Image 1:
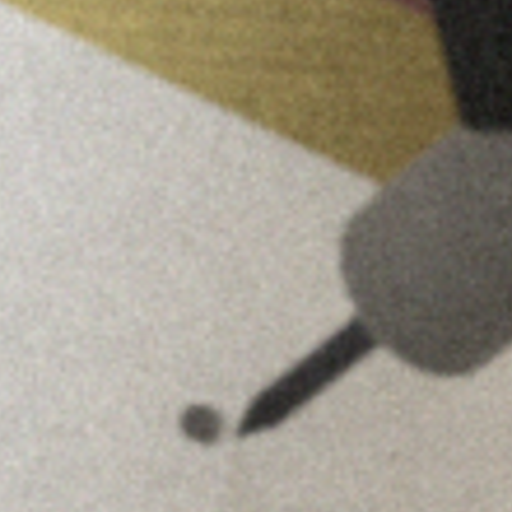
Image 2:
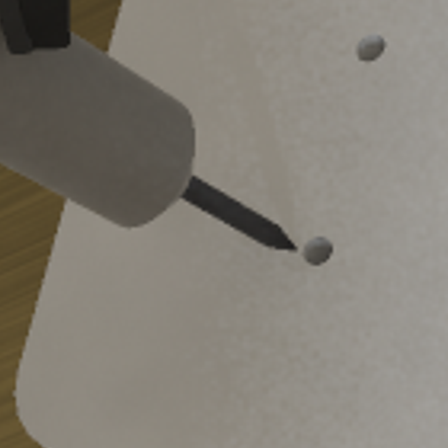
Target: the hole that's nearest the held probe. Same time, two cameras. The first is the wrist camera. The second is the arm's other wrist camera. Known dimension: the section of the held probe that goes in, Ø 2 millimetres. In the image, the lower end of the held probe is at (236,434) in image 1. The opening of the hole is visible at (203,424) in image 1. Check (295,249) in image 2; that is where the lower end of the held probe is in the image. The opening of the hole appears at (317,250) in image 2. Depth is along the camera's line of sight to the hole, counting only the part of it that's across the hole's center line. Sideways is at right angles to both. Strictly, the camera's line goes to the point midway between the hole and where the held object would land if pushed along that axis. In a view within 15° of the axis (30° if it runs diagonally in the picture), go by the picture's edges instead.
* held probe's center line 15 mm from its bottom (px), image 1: (397,307)
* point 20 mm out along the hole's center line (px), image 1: (278,194)
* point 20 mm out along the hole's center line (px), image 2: (230,117)
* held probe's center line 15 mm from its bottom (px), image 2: (167,175)
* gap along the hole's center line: 0.02 cm
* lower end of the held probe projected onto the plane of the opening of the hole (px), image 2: (296,250)
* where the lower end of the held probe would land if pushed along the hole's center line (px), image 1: (235,437)
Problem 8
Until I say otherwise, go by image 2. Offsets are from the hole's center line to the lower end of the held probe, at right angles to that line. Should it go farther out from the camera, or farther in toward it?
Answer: Farther in toward the camera, 1.2 mm.
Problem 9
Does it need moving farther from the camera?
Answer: No.
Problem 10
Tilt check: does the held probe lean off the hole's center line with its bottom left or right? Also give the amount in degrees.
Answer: 18° right
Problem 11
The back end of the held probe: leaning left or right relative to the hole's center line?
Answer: left
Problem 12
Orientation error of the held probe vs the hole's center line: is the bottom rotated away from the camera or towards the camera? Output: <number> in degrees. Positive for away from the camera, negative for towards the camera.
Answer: -11
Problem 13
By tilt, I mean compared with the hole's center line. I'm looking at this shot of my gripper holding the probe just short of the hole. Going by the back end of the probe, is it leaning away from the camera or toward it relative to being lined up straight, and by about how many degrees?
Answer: Away from the camera, 11°
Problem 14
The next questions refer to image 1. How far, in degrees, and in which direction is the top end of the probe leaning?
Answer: 21° to the right
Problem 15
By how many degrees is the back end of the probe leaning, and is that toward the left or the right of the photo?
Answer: 21°, toward the right.
